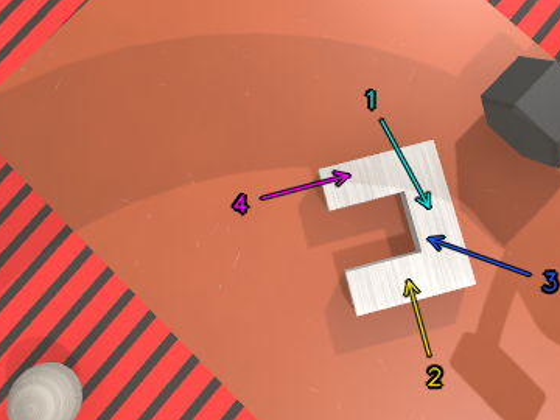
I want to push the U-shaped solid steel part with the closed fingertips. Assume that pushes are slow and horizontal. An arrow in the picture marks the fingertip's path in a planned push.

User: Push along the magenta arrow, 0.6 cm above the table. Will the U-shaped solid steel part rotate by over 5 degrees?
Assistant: Yes.
